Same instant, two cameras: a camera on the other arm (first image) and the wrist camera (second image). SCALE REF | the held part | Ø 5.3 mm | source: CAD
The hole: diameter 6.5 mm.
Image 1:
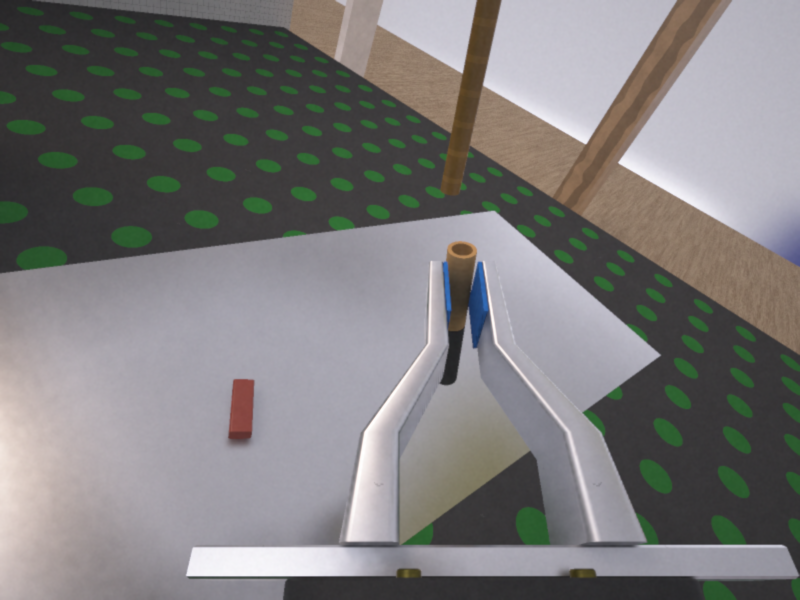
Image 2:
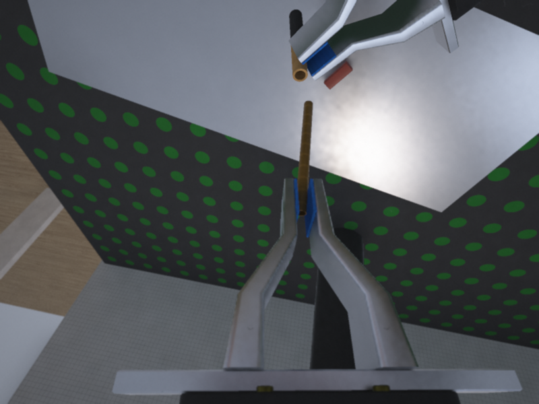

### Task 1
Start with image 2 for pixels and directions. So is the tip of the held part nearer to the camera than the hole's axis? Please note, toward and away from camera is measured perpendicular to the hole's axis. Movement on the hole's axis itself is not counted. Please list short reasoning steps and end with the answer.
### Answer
Image 2: tip at (308, 104), hole at (300, 75)
Image 1: tip at (449, 191), hole at (462, 249)
Let g be the gap along the axis, d the offset away from image 2's camera, and s the offset to the right in image 2
s ≈ 3.4 mm
In image 2 it looks 15.9 mm out along the axis: 0.63 g + 0.78 d - 0.01 s = 15.9
In image 1 it looks -5.4 mm across the axis (right is positive): -0.95 d - 0.31 s = -5.4
Solving: g = 19.6 mm, d = 4.6 mm
Answer: no
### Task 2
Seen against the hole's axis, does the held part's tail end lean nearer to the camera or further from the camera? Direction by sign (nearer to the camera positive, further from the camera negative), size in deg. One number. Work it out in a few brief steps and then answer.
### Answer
Tip at (308, 104)
50 mm back along its center line: (303, 173)
If it were straight, that would be at (315, 176)
The difference has a component of 3.5 px nearer to the camera
At about 1.1 px/mm, that's 3.5 / 1.1 = 3.2 mm
Its tail end leans asin(3.2 / 50) = 4° that way, so its tip points further from the camera
Answer: 4
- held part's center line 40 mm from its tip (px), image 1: (485, 19)
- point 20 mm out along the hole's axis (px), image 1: (470, 189)
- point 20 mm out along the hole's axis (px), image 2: (302, 99)
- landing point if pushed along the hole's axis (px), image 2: (306, 80)
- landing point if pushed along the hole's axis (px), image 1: (444, 250)
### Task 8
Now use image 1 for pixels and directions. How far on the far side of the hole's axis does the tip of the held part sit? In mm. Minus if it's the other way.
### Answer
-1.7
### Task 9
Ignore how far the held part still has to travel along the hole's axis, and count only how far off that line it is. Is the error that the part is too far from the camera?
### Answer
No
